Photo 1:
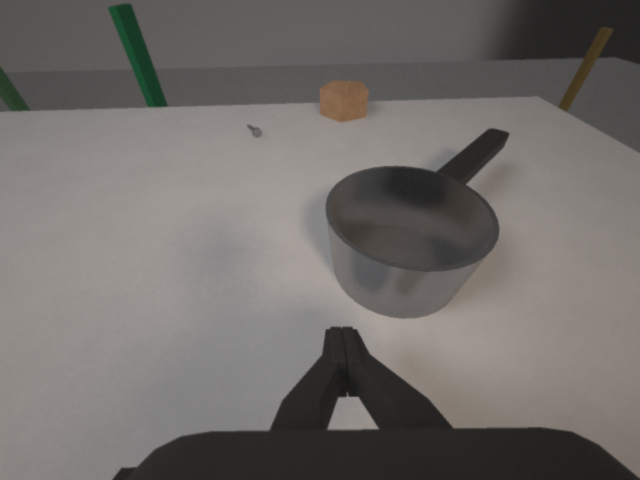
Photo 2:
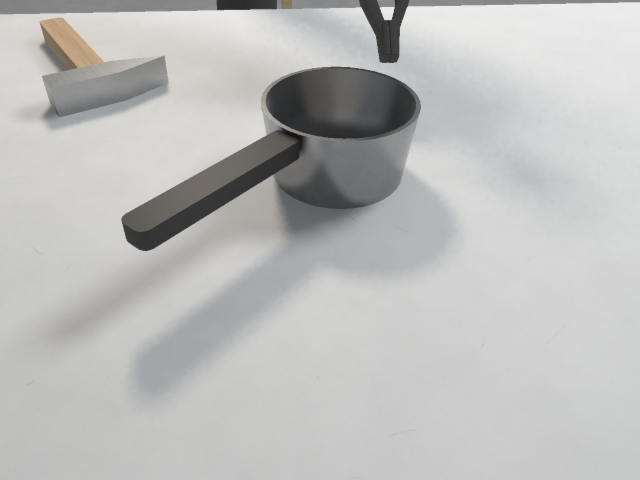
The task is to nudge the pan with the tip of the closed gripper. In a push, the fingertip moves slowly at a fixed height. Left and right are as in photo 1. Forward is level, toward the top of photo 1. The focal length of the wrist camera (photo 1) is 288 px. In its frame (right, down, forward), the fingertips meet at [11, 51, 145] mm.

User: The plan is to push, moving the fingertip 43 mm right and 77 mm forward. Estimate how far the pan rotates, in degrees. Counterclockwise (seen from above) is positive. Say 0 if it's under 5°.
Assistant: 0

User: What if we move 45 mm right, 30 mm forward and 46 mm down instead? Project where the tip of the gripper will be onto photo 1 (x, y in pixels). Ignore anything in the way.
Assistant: [401, 331]

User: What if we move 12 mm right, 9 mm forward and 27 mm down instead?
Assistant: [358, 348]
